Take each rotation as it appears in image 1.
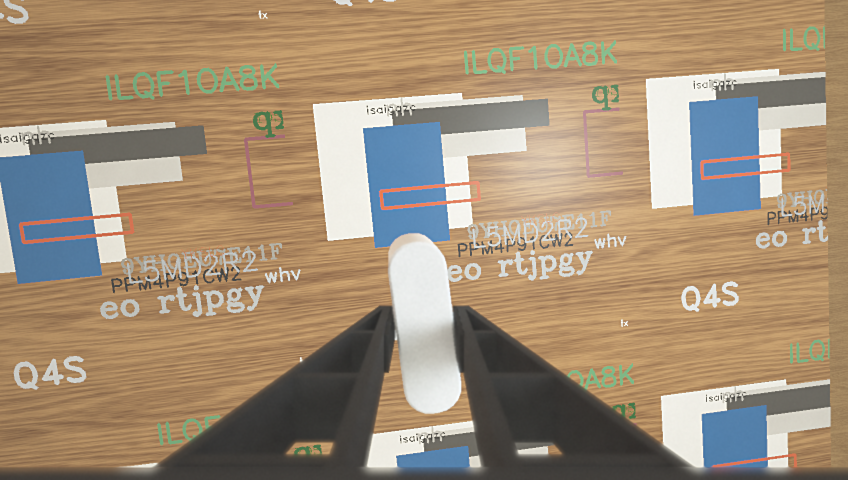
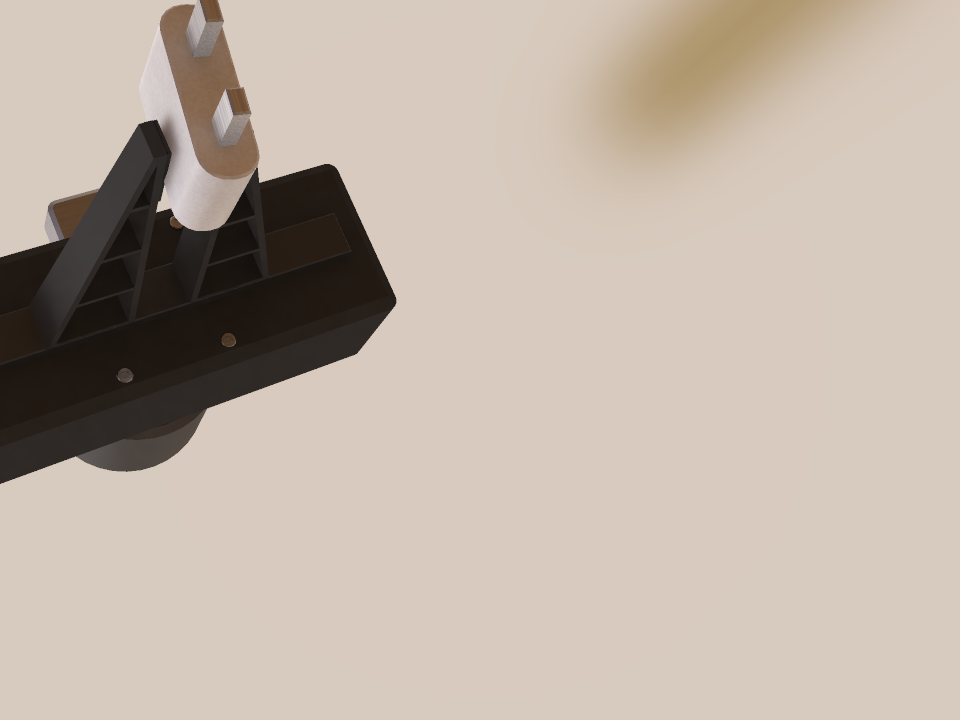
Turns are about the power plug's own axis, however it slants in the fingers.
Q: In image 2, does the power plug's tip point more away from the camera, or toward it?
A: toward
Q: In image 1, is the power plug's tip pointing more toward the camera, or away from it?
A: away
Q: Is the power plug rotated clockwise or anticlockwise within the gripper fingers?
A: anticlockwise
